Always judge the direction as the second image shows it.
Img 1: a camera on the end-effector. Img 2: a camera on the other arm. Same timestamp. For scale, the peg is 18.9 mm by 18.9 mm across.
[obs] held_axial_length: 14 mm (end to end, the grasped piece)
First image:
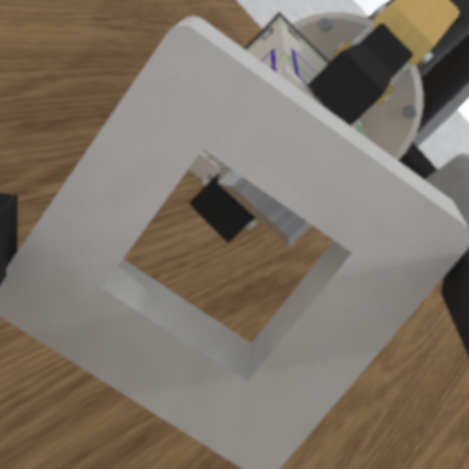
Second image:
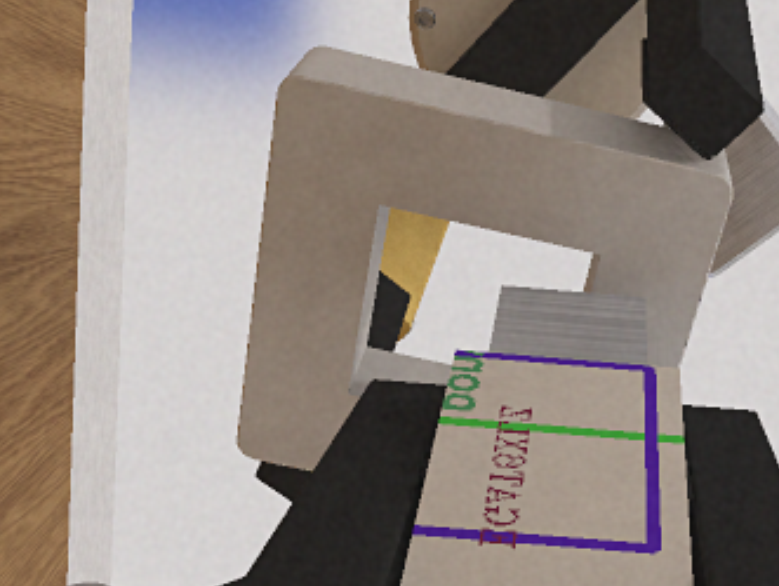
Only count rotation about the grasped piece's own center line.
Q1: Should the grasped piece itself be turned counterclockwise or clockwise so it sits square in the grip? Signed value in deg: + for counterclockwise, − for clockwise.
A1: -30.5

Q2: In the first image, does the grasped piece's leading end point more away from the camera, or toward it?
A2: away

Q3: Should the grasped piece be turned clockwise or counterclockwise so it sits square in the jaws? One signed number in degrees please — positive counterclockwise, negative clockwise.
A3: -30.5
